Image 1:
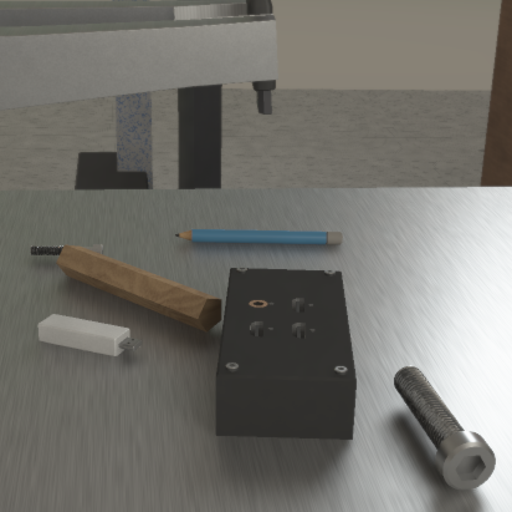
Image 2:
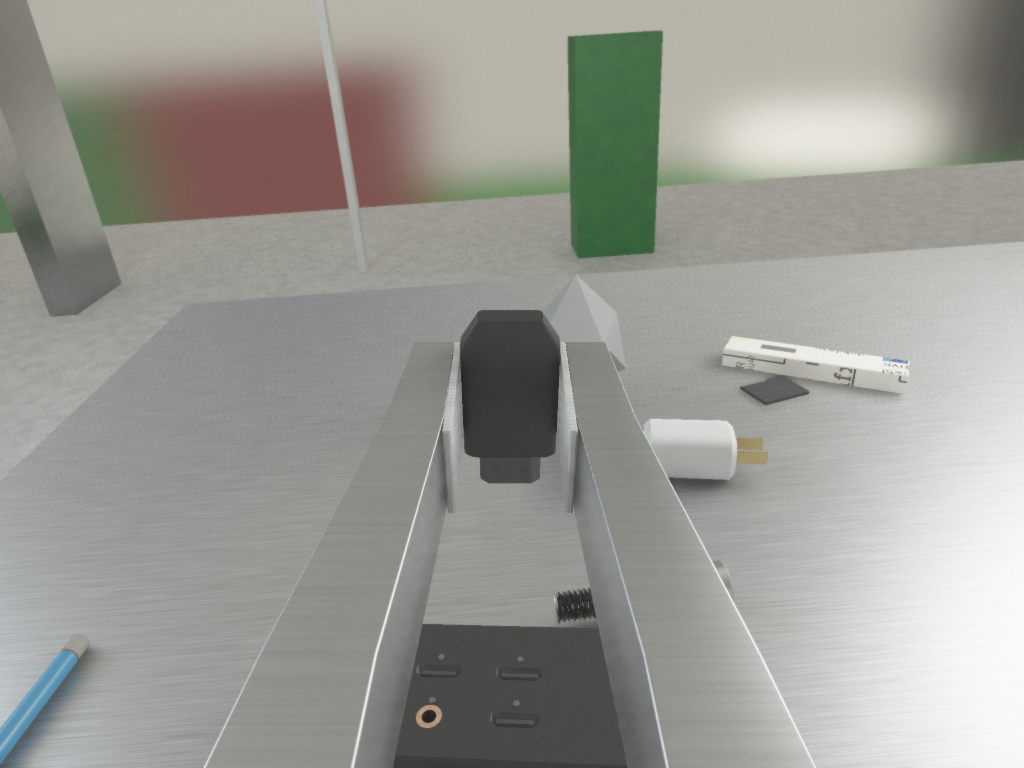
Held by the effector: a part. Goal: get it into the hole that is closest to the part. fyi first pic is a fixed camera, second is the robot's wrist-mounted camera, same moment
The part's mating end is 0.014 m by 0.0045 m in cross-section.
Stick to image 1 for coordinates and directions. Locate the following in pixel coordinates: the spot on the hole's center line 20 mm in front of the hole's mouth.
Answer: [258, 280]
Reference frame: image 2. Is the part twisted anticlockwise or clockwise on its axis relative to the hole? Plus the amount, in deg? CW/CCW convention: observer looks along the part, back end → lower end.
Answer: anticlockwise, 5 degrees
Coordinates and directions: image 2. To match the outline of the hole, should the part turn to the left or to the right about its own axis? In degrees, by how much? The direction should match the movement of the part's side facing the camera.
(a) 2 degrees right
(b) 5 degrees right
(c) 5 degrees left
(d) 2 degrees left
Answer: c
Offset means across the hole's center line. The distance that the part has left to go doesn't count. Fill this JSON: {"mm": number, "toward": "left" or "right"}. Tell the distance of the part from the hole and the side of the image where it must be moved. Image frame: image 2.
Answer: {"mm": 4, "toward": "left"}
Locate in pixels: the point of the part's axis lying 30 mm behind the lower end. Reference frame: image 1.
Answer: [259, 21]
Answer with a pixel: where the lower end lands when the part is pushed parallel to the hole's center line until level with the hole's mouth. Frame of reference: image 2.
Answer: [527, 718]
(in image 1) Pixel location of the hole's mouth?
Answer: [256, 328]
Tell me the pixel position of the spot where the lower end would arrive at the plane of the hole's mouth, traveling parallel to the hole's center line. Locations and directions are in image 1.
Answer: [258, 332]
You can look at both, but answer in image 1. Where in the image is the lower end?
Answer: [264, 109]
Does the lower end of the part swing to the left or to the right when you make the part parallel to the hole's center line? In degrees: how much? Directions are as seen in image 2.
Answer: right, 3 degrees
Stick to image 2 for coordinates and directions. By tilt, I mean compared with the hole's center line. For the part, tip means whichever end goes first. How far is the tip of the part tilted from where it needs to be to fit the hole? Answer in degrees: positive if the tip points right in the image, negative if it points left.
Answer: -3°
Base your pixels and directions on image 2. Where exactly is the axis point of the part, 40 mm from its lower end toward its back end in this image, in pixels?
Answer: [510, 326]
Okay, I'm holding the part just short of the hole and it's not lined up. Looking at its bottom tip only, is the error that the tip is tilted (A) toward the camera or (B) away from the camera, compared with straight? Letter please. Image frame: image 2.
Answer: B
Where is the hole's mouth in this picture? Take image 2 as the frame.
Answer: [515, 719]
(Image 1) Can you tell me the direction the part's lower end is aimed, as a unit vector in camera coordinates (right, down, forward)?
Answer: [0.04, 0.88, 0.48]
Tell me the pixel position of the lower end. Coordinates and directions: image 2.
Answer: [510, 478]
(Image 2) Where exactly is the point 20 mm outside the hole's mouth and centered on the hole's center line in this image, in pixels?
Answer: [511, 672]
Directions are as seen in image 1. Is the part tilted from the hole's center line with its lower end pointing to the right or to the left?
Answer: right
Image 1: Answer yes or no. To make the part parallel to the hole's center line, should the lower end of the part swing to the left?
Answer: yes
